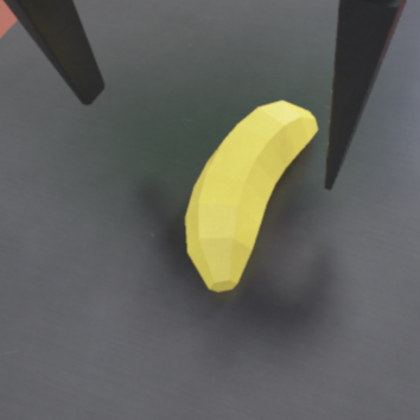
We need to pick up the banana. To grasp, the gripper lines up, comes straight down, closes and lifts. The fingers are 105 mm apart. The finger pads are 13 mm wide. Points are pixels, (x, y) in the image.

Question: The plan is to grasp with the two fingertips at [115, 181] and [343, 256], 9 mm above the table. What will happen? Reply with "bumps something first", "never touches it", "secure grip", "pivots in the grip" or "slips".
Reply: secure grip
